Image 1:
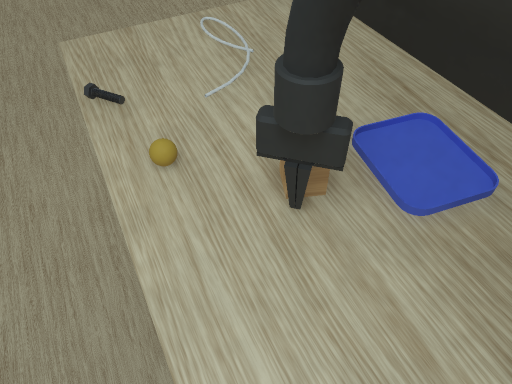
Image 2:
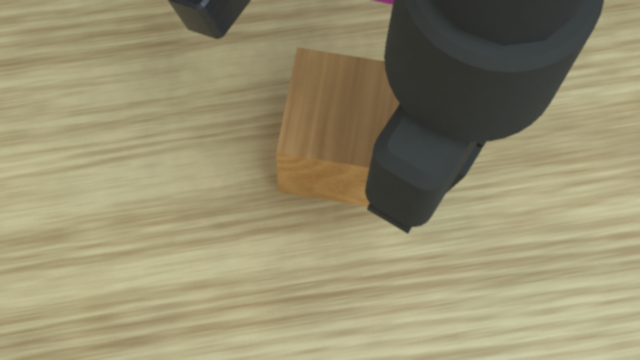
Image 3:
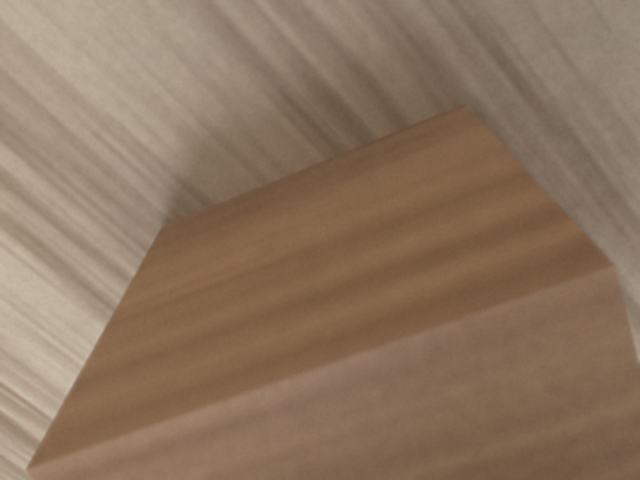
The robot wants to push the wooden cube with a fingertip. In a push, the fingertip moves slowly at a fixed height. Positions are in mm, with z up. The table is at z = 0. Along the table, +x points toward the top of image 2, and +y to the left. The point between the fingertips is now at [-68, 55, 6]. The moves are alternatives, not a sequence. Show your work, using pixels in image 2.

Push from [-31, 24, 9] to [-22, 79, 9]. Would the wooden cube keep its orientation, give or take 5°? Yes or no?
Center of mass: [341, 130]
Path: [476, 127] to [377, 111]
Looking along the push, its line passes 23 mm right of the center of mass.
Pushing on the right turns it counterclockwise.
Answer: No

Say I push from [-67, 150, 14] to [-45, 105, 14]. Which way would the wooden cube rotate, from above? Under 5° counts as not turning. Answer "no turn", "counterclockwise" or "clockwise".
Center of mass: [341, 130]
Path: [244, 183] to [329, 147]
The line of the push goes through the center of mass.
The fingertip meets that side 35° from head-on, so it slides along it, and the force ends up right of the center of mass.
That turns it counterclockwise.
Answer: counterclockwise

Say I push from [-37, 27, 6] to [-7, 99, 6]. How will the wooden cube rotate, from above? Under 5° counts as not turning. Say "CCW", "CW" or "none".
Center of mass: [341, 130]
Path: [472, 139] to [340, 88]
Looking along the push, its line passes 33 mm right of the center of mass.
Pushing on the right turns it counterclockwise.
Answer: CCW

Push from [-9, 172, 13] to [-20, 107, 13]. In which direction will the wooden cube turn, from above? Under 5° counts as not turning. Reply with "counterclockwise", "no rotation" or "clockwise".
Center of mass: [341, 130]
Path: [206, 84] to [325, 103]
Looking along the push, its line passes 21 mm left of the center of mass.
Pushing on the left turns it clockwise.
Answer: clockwise

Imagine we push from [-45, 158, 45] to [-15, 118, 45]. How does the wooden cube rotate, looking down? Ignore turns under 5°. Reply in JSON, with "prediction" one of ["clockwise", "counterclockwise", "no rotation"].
Center of mass: [341, 130]
Path: [226, 121] to [306, 68]
Looking along the push, its line passes 34 mm left of the center of mass.
Pushing on the left turns it clockwise.
Answer: {"prediction": "clockwise"}
